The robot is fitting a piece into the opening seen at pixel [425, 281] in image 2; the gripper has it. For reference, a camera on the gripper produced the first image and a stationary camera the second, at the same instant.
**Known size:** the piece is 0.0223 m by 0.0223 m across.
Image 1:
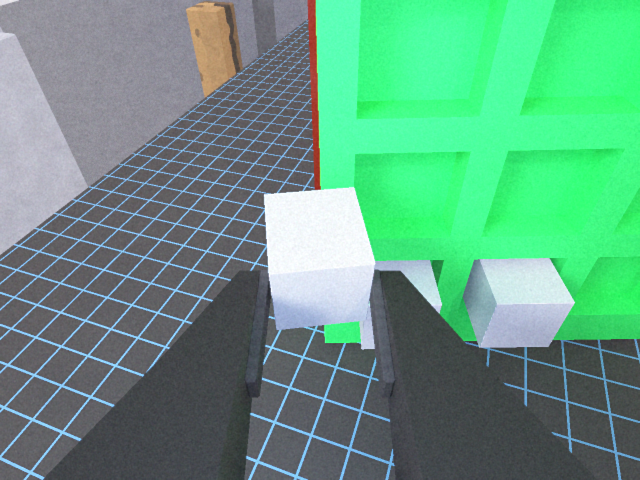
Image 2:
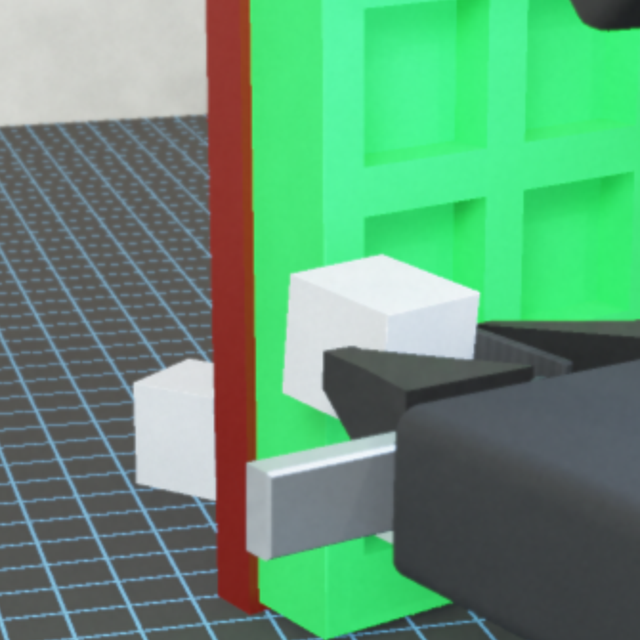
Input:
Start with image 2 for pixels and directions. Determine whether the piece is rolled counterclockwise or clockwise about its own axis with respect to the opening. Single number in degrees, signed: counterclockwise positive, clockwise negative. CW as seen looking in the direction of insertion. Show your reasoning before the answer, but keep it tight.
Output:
Across its leading end, its midline runs from (327, 380) to (336, 264)
Matched to the opening, that would run from (328, 379) to (335, 264)
So it's rolled about 1° clockwise
Answer: -1
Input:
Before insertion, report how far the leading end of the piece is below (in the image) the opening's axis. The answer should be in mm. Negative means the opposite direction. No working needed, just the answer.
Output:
13.1
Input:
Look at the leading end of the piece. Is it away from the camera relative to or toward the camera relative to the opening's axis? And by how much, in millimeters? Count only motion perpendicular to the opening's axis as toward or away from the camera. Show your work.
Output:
Image 2: leading end at (332, 322), opening at (425, 281)
Image 1: leading end at (309, 222), opening at (406, 199)
Let g be the gap along the axis, d the offset away from image 2's camera, and s the offset downward in image 2
s ≈ 13.1 mm
In image 2 it looks -13.5 mm out along the axis: 0.65 g + 0.76 d - 0.02 s = -13.5
In image 1 it looks -25.8 mm across the axis (right is positive): 0.74 d - 0.68 s = -25.8
Solving: g = 6.3 mm, d = -22.8 mm
Answer: toward, 22.8 mm
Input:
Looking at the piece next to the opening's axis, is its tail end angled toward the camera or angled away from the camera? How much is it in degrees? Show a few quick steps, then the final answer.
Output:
If it were straight, the piece would be seen about 38° from end-on
It's seen about 47° from end-on
Its tail end leans 47 - 38 = 9° away from the camera, so its leading end points toward the camera
Answer: away, 9°
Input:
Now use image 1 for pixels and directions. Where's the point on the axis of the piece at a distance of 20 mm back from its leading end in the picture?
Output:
(319, 282)
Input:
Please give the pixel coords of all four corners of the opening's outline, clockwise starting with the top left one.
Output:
(355, 153), (470, 151), (449, 237), (351, 239)
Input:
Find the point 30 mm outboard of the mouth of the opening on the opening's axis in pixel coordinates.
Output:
(426, 280)
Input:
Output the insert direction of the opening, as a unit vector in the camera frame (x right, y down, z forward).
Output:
[0.00, -0.67, 0.74]
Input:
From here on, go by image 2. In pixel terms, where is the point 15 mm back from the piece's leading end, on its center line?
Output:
(389, 347)
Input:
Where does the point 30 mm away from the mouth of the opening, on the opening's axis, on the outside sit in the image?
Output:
(528, 316)
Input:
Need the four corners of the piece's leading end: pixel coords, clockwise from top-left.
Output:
(290, 274), (381, 254), (371, 368), (281, 392)
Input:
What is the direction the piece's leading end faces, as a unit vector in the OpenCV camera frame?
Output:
[-0.66, -0.31, 0.69]
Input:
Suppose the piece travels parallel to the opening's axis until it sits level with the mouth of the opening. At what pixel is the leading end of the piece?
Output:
(311, 314)
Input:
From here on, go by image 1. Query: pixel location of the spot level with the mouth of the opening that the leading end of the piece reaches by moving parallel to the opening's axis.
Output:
(310, 207)
